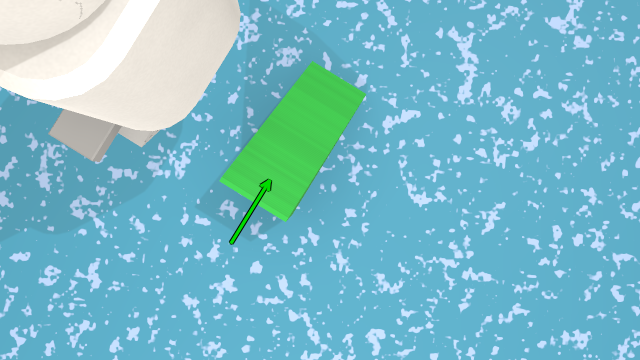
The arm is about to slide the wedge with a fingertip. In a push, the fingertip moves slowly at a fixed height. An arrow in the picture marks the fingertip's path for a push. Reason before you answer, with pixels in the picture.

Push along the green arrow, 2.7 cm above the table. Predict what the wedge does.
Center of mass: (289, 153)
Path: (231, 242) to (269, 181)
The line of the push goes through the center of mass.
That leaves almost no lever to turn it.
Answer: It slides along with almost no turn.
